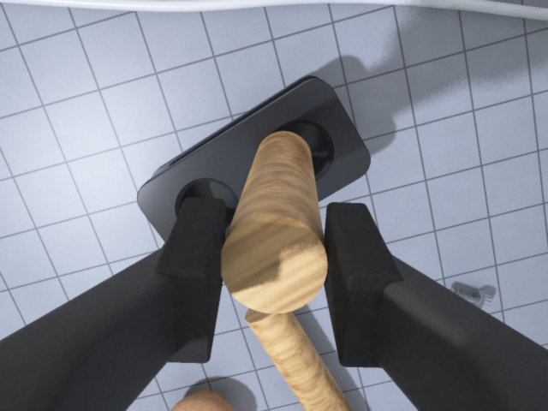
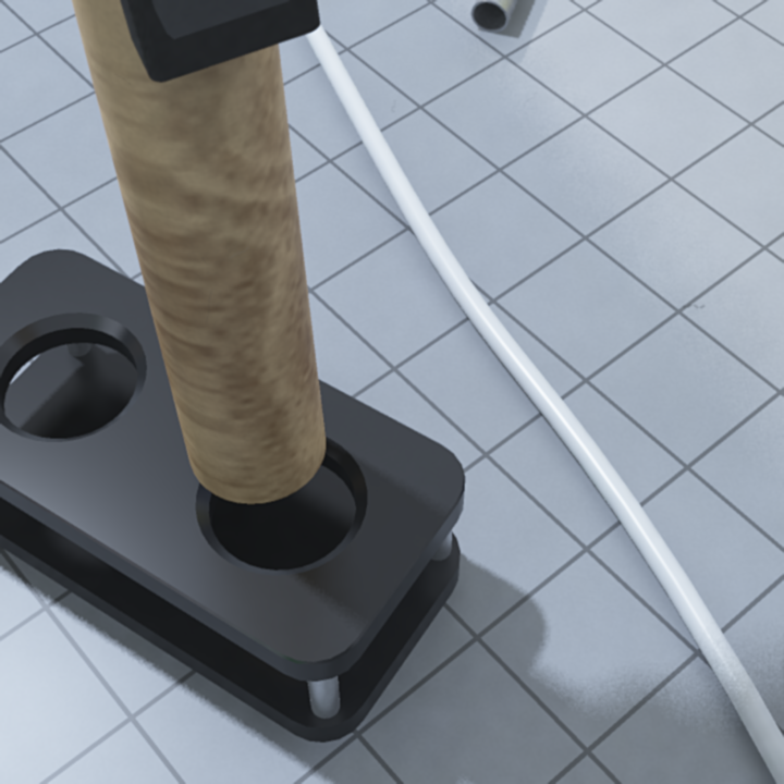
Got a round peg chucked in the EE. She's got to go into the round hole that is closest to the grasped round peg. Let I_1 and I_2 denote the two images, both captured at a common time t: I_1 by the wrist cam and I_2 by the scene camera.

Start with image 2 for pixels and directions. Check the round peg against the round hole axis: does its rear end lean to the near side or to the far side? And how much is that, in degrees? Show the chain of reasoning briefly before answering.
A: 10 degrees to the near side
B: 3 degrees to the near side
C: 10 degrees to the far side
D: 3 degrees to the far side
If it were straight, the round peg would be seen about 34° from end-on
It's seen about 37° from end-on
Its rear end leans 37 - 34 = 3° to the far side, so its tip points to the near side
Answer: D
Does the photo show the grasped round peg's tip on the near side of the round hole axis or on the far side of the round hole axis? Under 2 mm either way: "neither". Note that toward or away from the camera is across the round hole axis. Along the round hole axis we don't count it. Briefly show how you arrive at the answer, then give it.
Image 2: tip at [257, 446], round hole at [281, 498]
Image 1: tip at [283, 158], round hole at [300, 153]
Let g be the gap along the axis, d the offset away from image 2's camera, and s the offset to the right in image 2
s ≈ -2.7 mm
In image 2 it looks 9.3 mm out along the axis: 0.53 g + 0.85 d + 0.01 s = 9.3
In image 1 it looks -0.1 mm out along the axis: 0.21 g - 0.53 d - 0.82 s = -0.1
Solving: g = 6.5 mm, d = 6.9 mm
Answer: far side
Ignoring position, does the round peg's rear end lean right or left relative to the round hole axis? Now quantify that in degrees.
1 degree left
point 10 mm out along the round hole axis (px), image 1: [302, 158]
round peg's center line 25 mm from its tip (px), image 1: [282, 173]
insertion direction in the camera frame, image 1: [-0.01, -0.31, 0.95]
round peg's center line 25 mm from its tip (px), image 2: [239, 350]
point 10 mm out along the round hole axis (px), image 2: [277, 467]
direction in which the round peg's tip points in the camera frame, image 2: [0.03, 0.62, 0.78]
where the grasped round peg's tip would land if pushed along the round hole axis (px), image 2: [260, 467]
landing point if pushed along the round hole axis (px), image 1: [283, 155]
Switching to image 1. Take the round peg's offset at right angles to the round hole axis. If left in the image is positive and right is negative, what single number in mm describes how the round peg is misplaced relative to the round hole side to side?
+7.4 mm
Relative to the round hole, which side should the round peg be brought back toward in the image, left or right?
Right
